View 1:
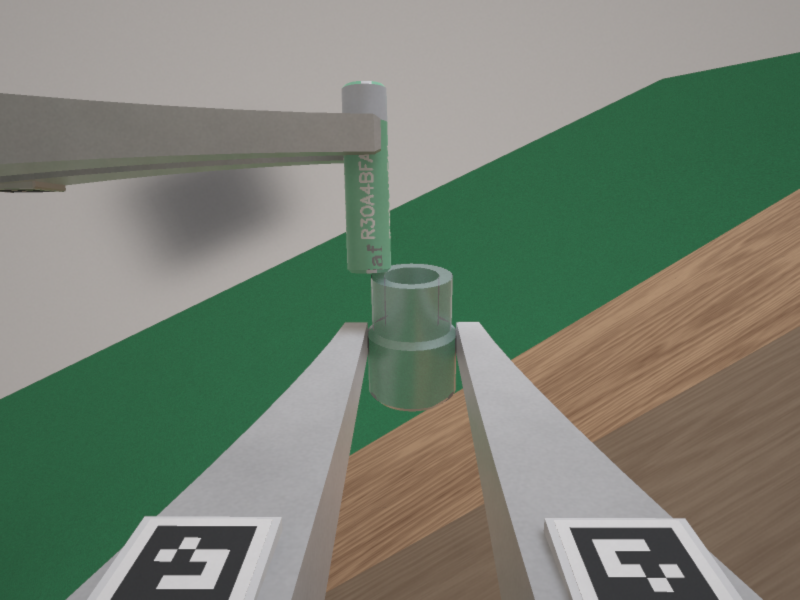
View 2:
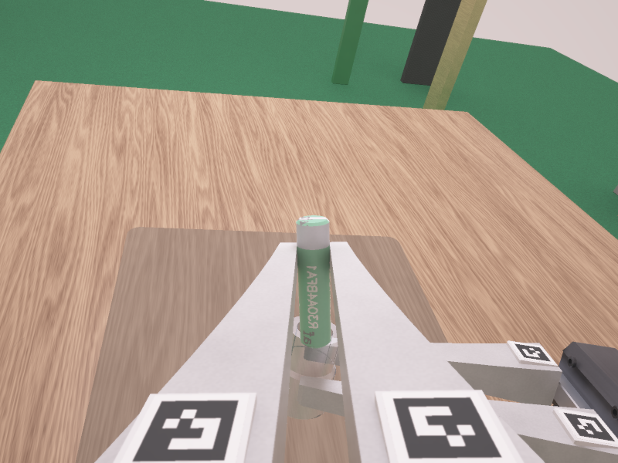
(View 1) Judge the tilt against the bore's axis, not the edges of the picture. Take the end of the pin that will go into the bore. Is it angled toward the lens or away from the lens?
Toward the lens
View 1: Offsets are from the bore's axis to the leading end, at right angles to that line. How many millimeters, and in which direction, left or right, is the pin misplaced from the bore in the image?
11.5 mm, left
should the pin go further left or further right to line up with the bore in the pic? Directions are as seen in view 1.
further right
